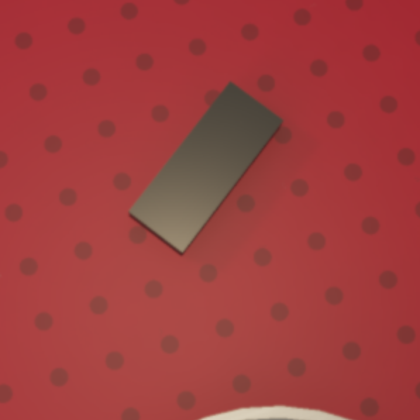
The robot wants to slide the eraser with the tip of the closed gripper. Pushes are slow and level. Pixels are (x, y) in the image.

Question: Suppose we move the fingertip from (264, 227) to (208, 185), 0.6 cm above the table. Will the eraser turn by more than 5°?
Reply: Yes
